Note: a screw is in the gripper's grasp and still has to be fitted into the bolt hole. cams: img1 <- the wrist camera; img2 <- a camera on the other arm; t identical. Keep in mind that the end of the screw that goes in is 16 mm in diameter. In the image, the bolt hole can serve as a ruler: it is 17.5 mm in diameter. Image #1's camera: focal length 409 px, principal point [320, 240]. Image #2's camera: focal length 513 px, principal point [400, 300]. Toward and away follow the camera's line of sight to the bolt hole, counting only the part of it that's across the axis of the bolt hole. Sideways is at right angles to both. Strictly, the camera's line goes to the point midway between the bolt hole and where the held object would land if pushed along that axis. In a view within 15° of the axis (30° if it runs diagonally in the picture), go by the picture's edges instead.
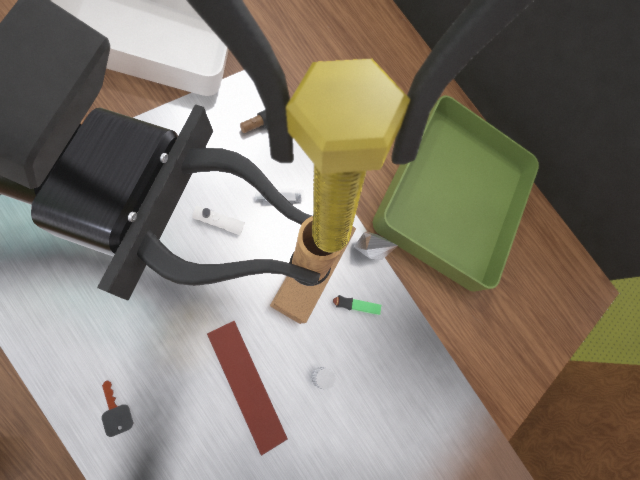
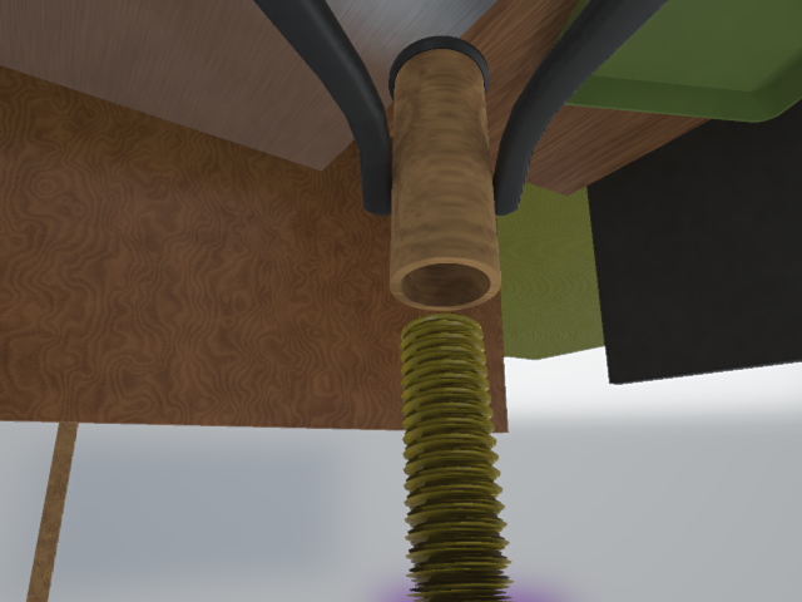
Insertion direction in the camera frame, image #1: [-0.12, 0.28, 0.95]
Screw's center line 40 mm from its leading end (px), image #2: [458, 565]
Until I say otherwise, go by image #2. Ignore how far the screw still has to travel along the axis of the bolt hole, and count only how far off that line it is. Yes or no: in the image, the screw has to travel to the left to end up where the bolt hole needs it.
No
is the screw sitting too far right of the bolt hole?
no
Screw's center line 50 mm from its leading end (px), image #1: [338, 179]
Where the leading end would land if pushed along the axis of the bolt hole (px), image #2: [440, 294]
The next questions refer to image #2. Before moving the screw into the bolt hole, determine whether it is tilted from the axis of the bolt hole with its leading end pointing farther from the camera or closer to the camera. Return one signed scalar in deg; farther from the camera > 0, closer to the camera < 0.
6.2
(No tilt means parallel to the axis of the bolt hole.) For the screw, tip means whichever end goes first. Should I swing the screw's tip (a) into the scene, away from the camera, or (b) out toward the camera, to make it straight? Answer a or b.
b
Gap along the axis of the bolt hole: 8 mm
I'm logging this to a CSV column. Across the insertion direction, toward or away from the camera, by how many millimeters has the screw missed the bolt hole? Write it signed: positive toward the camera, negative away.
-3
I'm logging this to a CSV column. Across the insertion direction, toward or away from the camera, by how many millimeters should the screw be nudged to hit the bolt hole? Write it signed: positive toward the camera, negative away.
3
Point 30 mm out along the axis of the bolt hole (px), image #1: [331, 214]
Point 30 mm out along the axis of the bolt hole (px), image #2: [449, 444]
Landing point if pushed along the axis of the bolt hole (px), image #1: [328, 241]
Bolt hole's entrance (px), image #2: [444, 286]
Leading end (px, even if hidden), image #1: [331, 235]
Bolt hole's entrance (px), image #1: [321, 237]
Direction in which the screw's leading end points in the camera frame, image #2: [-0.02, -0.83, 0.55]
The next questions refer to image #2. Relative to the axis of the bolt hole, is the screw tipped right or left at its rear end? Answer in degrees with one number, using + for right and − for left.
2.4
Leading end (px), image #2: [441, 332]
